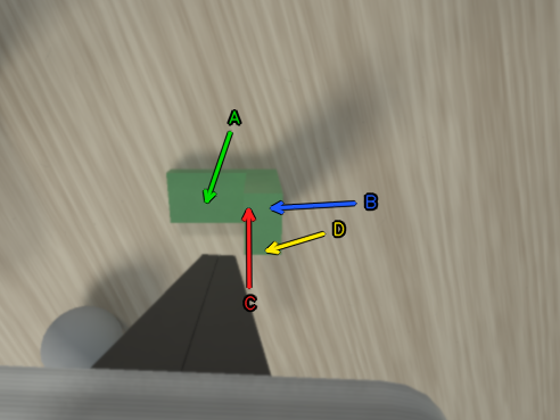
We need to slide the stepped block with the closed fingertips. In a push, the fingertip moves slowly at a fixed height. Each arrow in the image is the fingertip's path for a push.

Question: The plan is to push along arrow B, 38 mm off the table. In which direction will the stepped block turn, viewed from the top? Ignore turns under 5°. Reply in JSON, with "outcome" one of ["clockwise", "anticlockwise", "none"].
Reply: {"outcome": "none"}
